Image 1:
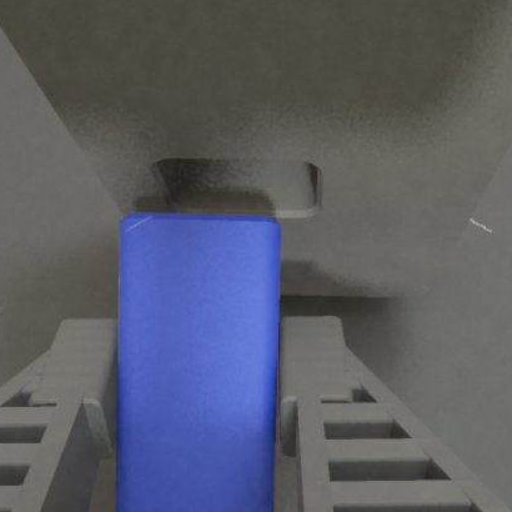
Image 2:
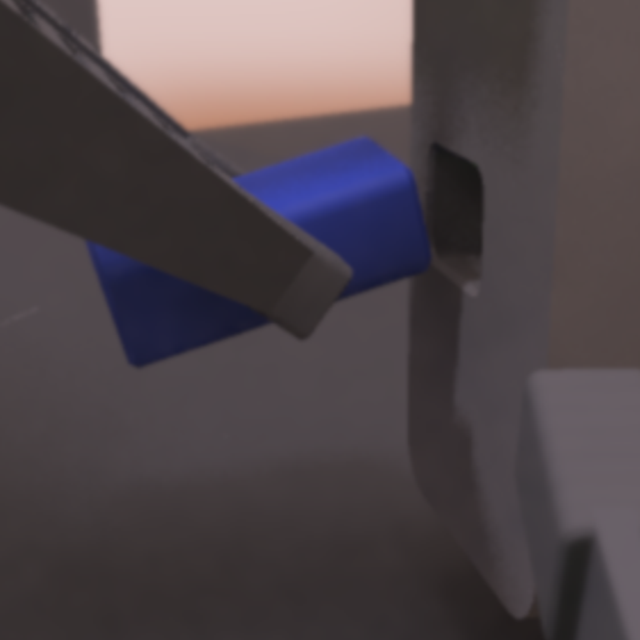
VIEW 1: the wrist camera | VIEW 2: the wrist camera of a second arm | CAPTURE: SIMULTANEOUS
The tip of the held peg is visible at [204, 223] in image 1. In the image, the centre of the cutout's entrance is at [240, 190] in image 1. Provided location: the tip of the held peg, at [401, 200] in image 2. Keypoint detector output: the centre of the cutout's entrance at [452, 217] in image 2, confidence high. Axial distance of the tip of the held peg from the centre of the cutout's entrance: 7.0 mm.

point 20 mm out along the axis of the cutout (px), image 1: [233, 302]
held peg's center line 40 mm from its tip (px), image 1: [199, 462]
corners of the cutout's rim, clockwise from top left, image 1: [151, 161], [316, 163], [316, 216], [176, 213]
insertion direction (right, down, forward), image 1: [0.05, -0.98, 0.20]
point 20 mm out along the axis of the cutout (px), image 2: [330, 226]
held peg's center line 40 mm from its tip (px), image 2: [165, 278]
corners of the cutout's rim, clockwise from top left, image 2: [429, 144], [482, 173], [478, 295], [427, 254]
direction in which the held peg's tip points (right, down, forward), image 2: [0.94, -0.33, 0.11]
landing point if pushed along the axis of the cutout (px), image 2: [442, 197]
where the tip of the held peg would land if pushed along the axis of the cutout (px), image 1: [207, 184]
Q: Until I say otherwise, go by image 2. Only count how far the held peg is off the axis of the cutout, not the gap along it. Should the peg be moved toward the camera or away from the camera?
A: toward the camera
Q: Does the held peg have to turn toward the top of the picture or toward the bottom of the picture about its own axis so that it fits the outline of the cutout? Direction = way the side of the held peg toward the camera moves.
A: up
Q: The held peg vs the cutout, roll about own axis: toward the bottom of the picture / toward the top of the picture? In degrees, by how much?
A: down, 4°
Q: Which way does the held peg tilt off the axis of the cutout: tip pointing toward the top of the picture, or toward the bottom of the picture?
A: up
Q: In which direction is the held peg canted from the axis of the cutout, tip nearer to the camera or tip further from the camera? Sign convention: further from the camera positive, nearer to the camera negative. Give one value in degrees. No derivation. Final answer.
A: -3
